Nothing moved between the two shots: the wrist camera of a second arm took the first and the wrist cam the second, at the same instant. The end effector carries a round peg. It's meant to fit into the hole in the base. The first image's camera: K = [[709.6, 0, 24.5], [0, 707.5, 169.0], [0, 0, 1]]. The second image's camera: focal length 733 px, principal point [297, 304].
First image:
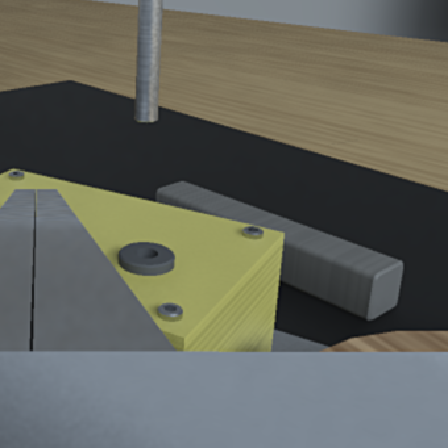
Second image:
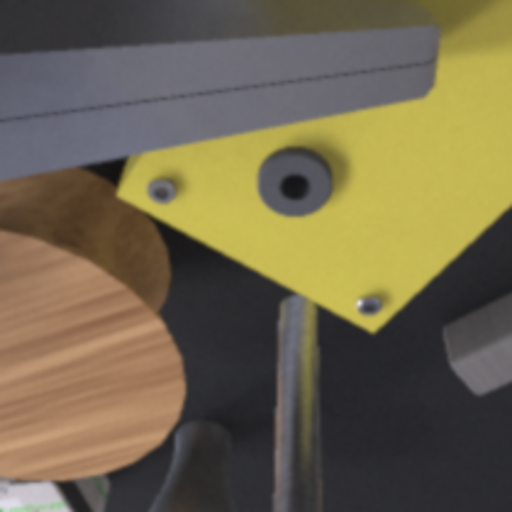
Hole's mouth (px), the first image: [146, 253]
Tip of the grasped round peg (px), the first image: [146, 119]
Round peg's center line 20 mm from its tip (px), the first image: [150, 18]
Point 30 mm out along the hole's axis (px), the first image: [152, 117]
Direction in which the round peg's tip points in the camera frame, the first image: [0.02, 0.94, 0.34]
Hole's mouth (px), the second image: [295, 187]
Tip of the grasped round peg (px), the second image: [298, 307]
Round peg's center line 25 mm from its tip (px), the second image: [298, 474]
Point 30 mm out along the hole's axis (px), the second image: [294, 316]
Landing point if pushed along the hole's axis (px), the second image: [298, 181]
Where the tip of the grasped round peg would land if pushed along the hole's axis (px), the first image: [141, 251]

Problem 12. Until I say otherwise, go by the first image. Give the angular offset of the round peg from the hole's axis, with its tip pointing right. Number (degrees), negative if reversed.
0

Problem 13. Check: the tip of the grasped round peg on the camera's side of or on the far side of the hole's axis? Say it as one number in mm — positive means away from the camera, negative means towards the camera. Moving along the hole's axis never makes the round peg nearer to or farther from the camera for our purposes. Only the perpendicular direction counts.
0

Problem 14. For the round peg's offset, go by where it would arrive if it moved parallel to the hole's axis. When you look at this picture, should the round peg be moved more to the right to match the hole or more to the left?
right

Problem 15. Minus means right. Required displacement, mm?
-1 mm

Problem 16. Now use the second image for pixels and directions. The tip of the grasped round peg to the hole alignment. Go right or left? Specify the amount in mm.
Left, 1 mm

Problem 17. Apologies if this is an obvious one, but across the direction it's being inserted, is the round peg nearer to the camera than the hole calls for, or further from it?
nearer

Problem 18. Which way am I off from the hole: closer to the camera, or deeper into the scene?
Closer to the camera.
